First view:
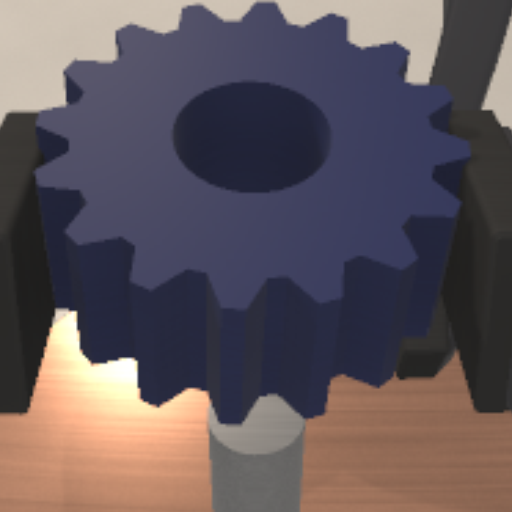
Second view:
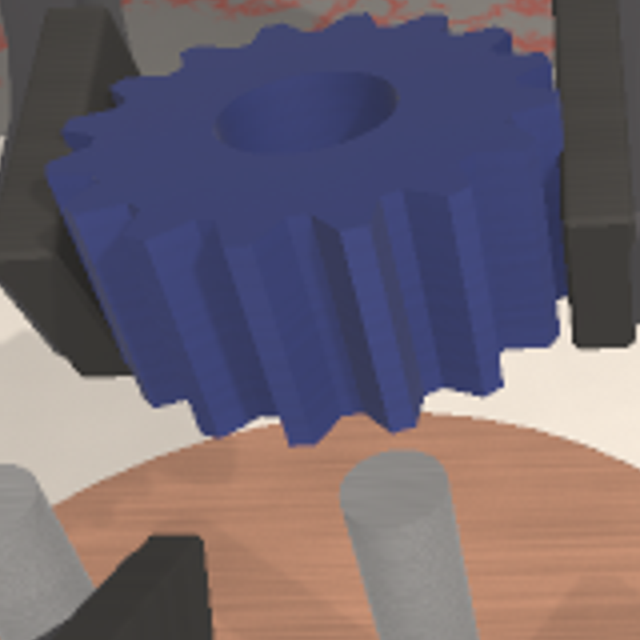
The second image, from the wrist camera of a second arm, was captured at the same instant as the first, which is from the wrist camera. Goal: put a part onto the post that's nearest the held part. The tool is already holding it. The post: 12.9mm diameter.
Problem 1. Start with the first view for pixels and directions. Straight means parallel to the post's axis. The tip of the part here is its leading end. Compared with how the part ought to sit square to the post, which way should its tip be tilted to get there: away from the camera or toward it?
Toward it
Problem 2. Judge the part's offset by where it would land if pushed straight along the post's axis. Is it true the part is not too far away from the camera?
No
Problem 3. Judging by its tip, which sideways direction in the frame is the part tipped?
Left
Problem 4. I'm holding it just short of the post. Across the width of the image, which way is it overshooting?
To the left.
